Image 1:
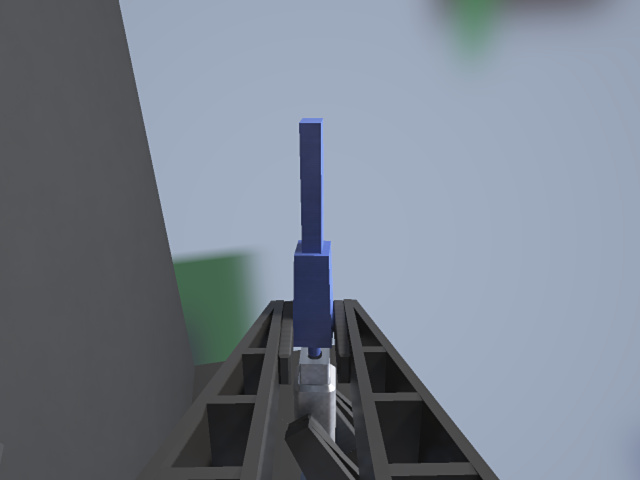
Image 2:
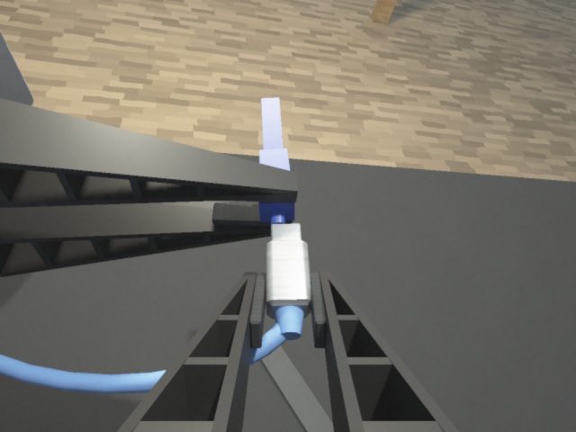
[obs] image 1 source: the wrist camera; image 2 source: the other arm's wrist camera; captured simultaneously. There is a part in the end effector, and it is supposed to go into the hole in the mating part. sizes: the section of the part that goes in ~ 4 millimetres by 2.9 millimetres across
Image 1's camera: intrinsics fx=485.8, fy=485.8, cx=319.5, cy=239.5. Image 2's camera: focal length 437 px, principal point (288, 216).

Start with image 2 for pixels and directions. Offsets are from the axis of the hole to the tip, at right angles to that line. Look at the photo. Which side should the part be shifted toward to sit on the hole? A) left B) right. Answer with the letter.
B

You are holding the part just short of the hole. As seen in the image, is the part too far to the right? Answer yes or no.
No

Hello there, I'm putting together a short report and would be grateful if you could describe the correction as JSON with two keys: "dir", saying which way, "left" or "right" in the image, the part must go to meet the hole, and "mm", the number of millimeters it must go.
{"dir": "right", "mm": 2.1}
